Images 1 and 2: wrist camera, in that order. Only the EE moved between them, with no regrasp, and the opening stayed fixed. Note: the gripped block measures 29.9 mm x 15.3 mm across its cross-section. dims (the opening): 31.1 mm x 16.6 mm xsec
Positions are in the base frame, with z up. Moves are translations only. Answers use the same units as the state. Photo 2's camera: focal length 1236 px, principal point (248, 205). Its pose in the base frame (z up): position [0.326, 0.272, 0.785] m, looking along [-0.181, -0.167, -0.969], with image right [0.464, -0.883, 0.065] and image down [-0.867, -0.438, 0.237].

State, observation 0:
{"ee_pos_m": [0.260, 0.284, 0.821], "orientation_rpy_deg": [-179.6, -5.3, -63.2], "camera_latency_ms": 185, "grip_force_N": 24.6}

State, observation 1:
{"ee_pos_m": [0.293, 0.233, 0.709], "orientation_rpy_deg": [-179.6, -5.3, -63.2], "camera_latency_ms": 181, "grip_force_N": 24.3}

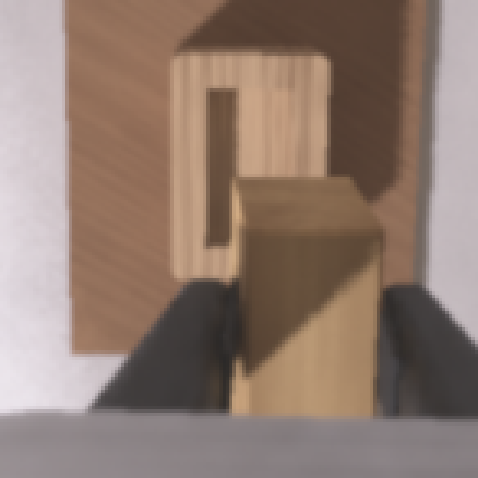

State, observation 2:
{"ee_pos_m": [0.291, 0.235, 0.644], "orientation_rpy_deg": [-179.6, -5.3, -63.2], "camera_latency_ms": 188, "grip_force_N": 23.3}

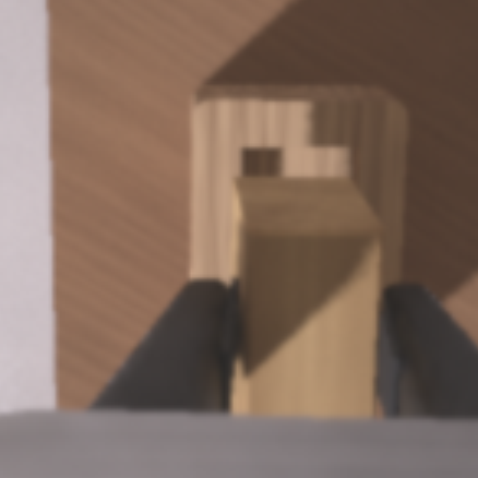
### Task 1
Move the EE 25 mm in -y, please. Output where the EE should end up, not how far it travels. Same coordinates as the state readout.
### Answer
[0.291, 0.210, 0.644]
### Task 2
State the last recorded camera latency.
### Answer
188 ms
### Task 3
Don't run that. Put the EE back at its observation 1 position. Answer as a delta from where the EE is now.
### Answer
[0.002, -0.002, 0.065]
